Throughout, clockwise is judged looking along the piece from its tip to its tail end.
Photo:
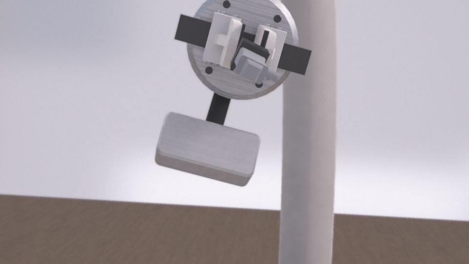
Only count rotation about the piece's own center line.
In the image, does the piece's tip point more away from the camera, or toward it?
Toward
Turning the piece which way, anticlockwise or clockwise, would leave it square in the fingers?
Anticlockwise
